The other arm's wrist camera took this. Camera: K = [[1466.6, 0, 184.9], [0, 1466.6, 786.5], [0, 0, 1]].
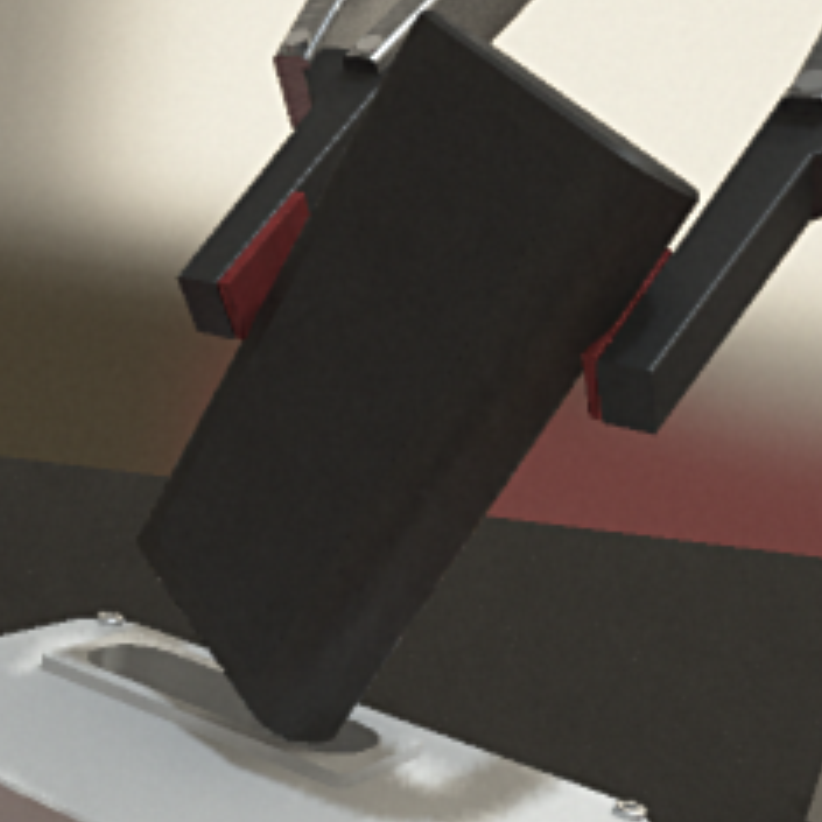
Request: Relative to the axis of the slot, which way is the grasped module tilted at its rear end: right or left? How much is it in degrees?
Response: right, 20°
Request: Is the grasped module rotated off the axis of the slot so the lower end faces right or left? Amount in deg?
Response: left, 20°
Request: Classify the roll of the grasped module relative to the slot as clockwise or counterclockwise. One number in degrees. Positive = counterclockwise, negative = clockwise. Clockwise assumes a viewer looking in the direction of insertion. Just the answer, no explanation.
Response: -20
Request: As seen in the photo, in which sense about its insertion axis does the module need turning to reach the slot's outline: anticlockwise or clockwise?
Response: anticlockwise
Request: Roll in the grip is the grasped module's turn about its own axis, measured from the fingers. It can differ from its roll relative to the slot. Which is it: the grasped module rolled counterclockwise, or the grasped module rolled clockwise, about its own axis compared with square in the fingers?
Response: clockwise
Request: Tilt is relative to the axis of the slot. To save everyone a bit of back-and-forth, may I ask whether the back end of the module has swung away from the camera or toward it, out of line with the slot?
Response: Toward
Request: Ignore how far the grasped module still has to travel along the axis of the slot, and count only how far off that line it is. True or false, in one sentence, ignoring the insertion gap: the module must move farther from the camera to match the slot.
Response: True, it must move farther from the camera.
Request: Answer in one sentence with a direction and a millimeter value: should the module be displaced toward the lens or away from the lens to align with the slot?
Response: It should be displaced 3.0 mm away from the lens.
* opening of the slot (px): (227, 695)
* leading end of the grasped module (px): (229, 634)
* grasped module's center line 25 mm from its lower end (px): (303, 512)
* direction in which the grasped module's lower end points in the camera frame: [-0.45, 0.73, 0.52]
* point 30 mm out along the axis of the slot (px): (253, 526)
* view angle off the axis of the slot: 71°
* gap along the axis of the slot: 11.8 mm
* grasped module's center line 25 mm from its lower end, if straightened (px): (252, 487)
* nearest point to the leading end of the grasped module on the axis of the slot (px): (237, 630)
